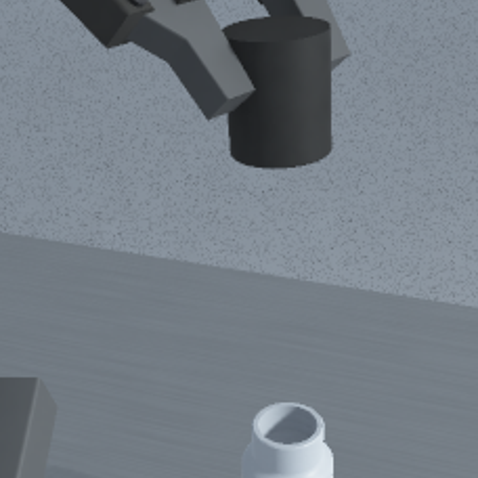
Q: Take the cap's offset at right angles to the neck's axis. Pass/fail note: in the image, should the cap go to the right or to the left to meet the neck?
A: To the right
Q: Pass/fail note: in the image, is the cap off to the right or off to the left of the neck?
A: Off to the left
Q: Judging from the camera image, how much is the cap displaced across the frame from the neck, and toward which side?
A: 1.9 mm toward the left
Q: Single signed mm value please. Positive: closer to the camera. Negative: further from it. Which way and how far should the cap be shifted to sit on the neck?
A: 6.7
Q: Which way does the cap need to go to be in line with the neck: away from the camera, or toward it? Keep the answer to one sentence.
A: It needs to go toward the camera.
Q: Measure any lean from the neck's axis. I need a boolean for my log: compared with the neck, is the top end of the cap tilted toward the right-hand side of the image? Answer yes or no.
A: no
